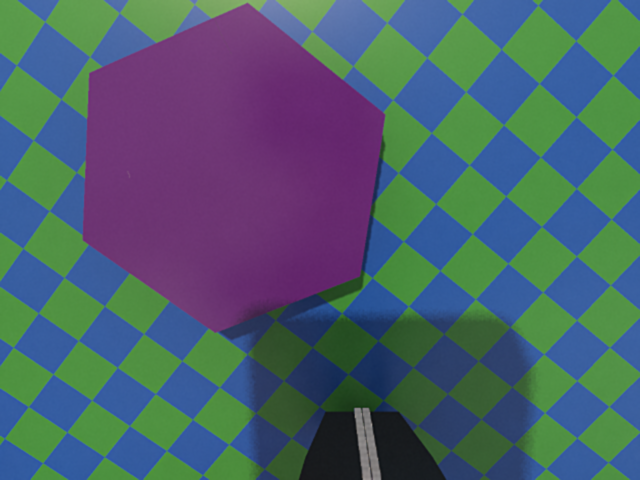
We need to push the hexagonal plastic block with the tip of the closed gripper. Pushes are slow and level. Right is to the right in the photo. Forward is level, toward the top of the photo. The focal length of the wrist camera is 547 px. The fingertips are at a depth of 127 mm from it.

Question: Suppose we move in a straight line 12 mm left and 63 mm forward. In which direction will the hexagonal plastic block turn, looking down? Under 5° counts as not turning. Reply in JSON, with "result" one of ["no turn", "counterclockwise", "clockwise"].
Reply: {"result": "counterclockwise"}
